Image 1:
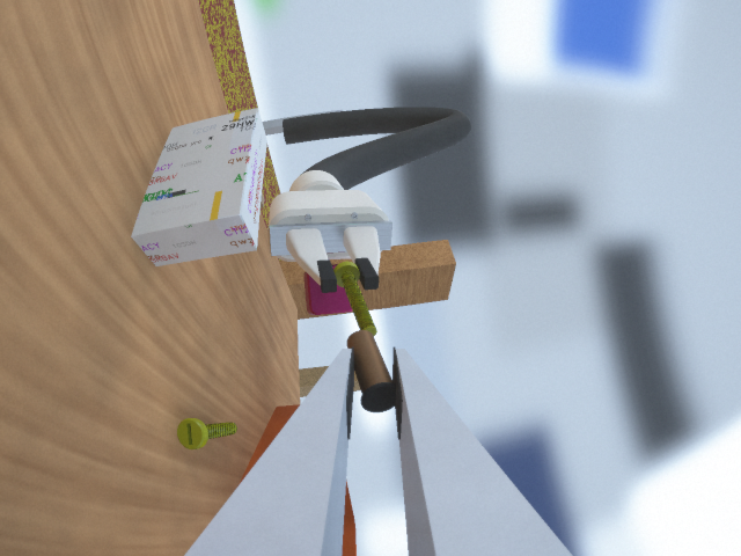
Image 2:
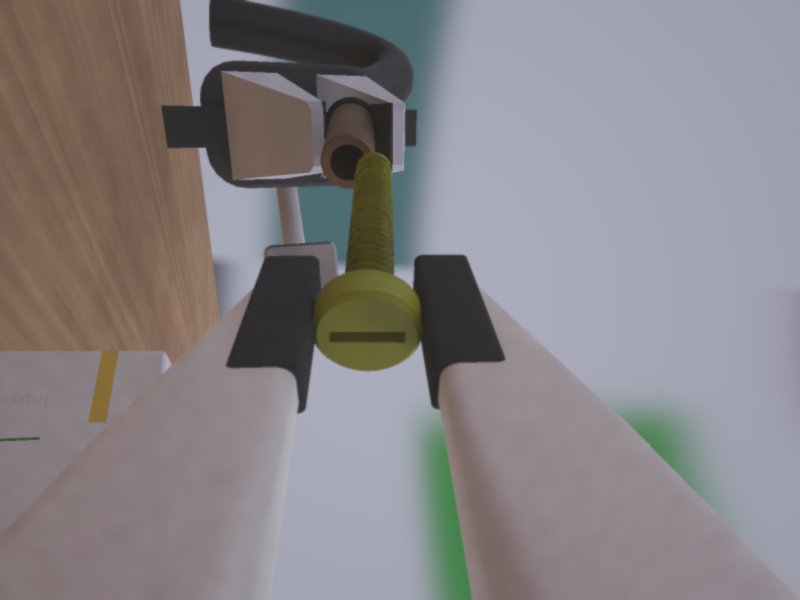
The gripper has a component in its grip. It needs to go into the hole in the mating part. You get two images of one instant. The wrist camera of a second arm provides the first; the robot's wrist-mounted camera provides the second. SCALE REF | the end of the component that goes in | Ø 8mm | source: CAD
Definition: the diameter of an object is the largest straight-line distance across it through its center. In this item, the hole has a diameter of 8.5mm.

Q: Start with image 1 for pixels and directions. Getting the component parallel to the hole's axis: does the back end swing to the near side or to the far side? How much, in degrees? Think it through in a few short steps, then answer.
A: Tip at x=369, y=333
50 mm back along its center line: x=346, y=275
If it were straight, that would be at x=349, y=283
The difference has a component of 8.8 px to the near side
At about 1.49 px/mm, that's 8.8 / 1.49 = 5.9 mm
Its back end leans asin(5.9 / 50) = 7° that way, so its tip points to the far side
Answer: Far side, 7°
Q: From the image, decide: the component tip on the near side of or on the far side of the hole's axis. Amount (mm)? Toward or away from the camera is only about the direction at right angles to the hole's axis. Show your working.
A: Image 1: tip at x=369, y=333, hole at x=360, y=341
Image 2: tip at x=373, y=168, hole at x=348, y=162
Let g be the gap along the axis, d the offset away from image 1's camera, and s the offset to the right in image 1
s ≈ 5.3 mm
In image 1 it looks 2.0 mm out along the axis: 0.63 g - 0.77 d + 0.02 s = 2.0
In image 2 it looks 0.5 mm out along the axis: 0.29 g - 0.93 d + 0.21 s = 0.5
Solving: g = 6.2 mm, d = 2.6 mm
Answer: Far side, 2.6 mm
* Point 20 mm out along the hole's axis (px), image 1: x=351, y=317
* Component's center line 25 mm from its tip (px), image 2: x=371, y=226
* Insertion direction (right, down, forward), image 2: [-0.06, -0.54, 0.84]
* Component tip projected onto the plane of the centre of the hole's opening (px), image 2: x=373, y=160
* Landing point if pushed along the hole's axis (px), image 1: x=372, y=340
